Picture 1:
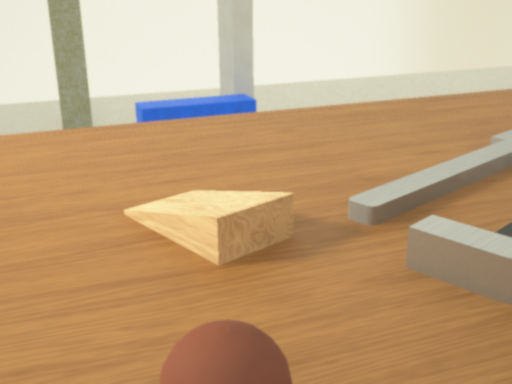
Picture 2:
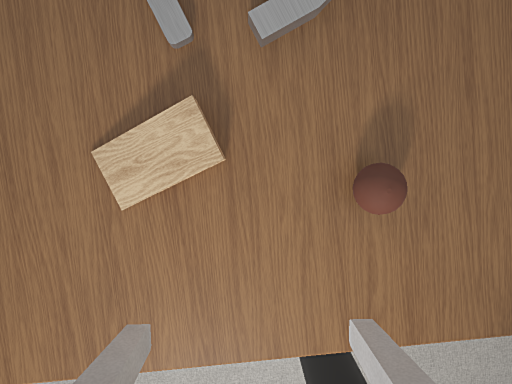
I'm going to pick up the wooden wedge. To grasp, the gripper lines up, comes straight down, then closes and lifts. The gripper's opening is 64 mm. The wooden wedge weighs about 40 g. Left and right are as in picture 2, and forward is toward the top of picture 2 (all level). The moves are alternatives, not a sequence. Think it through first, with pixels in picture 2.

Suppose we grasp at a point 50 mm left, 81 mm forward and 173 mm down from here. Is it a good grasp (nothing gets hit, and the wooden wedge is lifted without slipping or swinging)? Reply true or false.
Open fingertips: (139, 126) and (224, 125)
Their height above the table: 12 mm
Way in: a finger hits the wooden wedge at (138, 125).
Answer: false

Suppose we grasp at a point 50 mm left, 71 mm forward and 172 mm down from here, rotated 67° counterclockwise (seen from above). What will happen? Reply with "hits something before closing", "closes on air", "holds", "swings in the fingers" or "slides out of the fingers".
Open fingertips: (166, 176) and (197, 97)
Their height above the table: 13 mm
Way in: a finger hits the wooden wedge at (170, 178).
Answer: hits something before closing
